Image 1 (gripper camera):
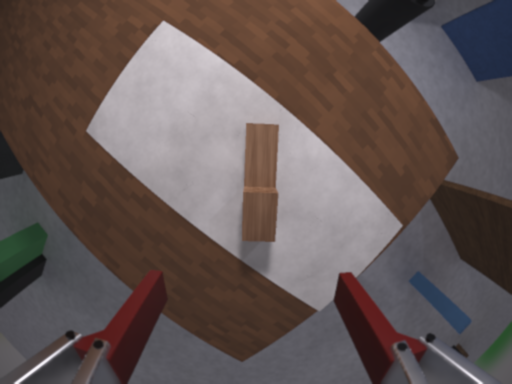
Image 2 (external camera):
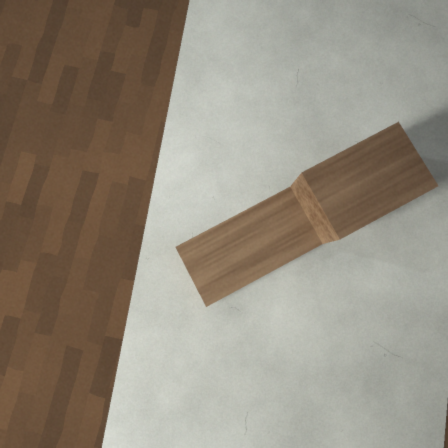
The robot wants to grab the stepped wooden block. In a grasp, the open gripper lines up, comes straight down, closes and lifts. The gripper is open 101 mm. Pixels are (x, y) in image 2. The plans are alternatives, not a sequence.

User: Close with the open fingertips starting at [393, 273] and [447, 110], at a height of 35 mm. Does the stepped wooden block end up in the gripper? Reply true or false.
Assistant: false

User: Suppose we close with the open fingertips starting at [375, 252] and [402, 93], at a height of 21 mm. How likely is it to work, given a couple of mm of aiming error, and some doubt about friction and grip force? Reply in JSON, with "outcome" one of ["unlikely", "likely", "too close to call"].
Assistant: {"outcome": "unlikely"}

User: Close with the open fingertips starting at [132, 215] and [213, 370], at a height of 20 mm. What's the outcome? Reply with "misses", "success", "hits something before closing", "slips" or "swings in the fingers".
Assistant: misses

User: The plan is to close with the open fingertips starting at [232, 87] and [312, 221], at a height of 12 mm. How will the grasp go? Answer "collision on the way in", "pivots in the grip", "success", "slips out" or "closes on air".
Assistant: collision on the way in

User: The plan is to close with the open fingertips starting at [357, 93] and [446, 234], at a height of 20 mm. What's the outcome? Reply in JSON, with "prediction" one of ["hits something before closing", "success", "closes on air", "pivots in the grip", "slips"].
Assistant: {"prediction": "success"}

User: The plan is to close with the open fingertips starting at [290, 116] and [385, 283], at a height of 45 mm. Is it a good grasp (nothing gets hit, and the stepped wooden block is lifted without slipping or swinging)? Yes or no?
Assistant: No
